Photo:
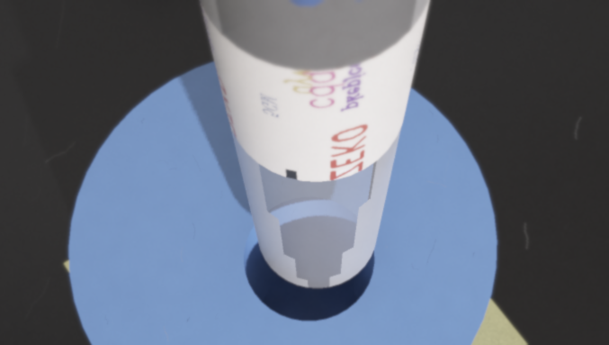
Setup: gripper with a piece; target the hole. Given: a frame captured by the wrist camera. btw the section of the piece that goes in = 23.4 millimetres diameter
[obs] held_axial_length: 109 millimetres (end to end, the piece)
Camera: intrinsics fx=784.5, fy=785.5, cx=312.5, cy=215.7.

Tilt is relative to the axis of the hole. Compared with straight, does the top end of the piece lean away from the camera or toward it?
toward
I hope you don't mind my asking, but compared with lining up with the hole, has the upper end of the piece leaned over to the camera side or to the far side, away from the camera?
Camera side
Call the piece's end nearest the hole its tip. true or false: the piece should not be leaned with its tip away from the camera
true
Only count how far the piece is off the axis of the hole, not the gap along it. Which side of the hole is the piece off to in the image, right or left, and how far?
Right, 1.6 mm
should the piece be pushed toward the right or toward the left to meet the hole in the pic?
toward the left
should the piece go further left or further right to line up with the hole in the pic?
further left
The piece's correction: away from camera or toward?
Toward the camera.
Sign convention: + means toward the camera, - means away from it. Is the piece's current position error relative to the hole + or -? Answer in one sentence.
The error is -.
